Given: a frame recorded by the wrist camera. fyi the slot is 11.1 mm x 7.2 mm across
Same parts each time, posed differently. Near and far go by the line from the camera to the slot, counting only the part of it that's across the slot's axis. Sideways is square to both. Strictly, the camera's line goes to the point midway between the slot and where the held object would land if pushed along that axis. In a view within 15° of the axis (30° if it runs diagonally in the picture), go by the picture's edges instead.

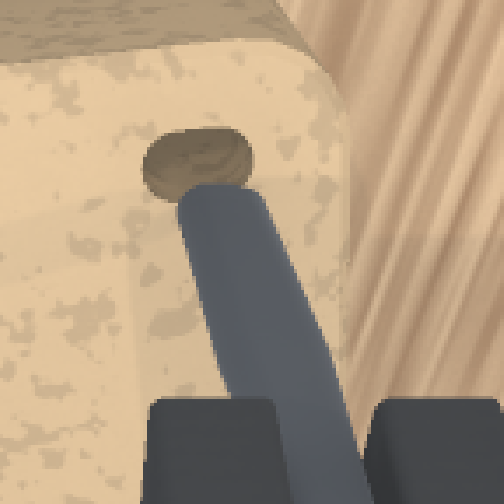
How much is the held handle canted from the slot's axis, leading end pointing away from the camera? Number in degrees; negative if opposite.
0

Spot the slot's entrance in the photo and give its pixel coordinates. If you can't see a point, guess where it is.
x=198, y=165

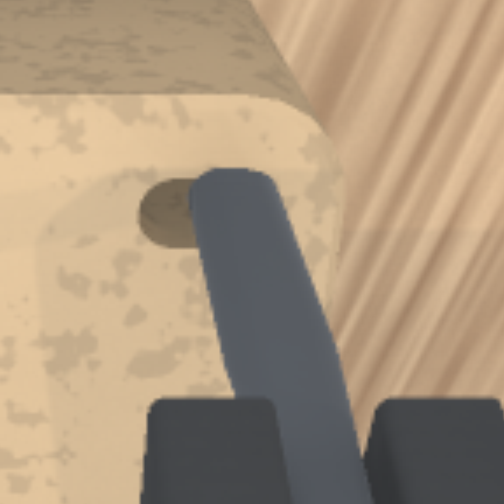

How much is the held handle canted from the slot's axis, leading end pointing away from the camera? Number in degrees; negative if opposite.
0

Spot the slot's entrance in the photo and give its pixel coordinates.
x=193, y=214

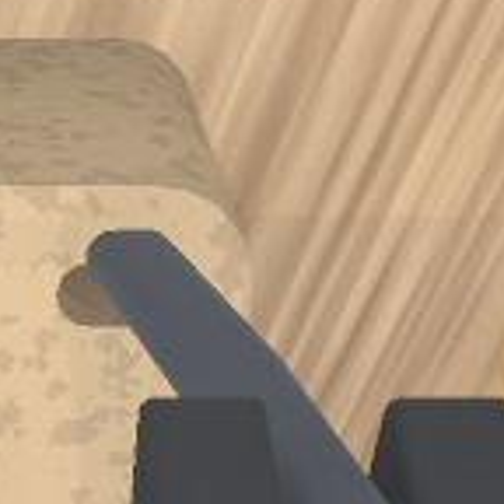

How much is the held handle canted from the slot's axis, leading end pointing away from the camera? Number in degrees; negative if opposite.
+4

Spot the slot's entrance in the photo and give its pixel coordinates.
x=108, y=295

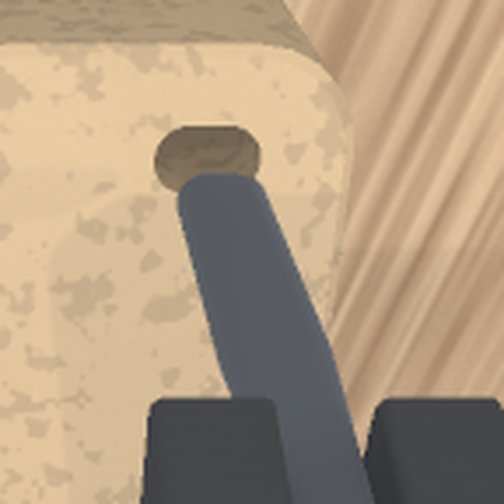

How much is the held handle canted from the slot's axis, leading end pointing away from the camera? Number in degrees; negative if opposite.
0

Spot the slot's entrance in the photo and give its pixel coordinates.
x=207, y=160

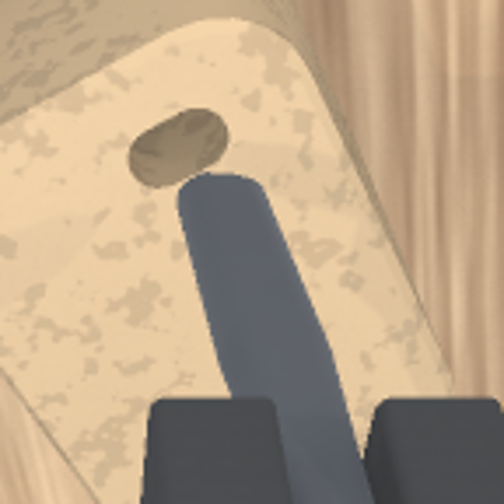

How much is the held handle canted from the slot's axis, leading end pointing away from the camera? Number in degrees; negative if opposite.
+10

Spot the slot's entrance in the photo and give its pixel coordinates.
x=178, y=148

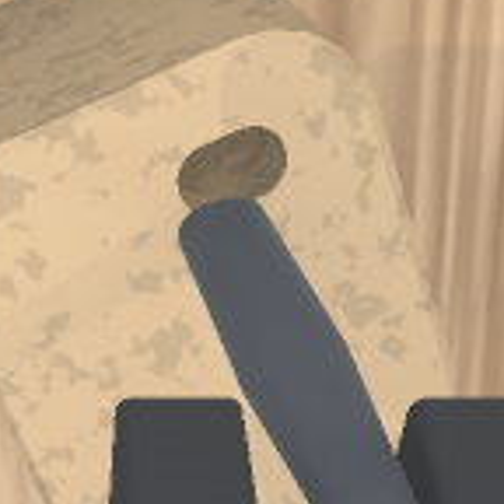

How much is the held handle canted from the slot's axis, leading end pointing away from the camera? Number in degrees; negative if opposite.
+2

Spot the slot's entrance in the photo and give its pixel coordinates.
x=232, y=171

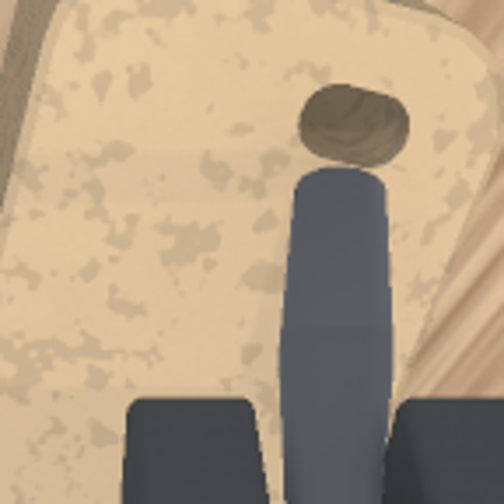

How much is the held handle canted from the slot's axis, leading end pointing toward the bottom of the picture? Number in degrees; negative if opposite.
-4

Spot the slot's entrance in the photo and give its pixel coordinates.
x=354, y=126

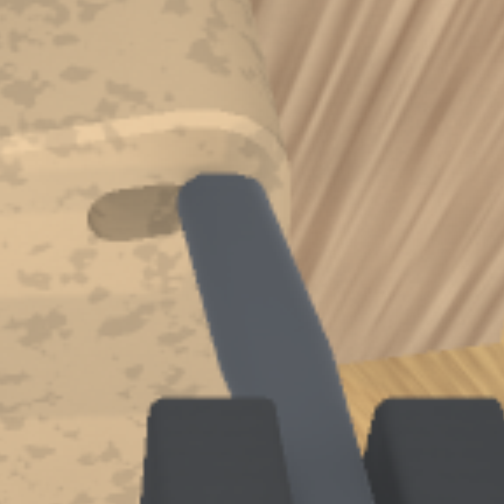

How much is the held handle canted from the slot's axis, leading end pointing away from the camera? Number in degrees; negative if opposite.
+24

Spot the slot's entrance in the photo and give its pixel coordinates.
x=141, y=213
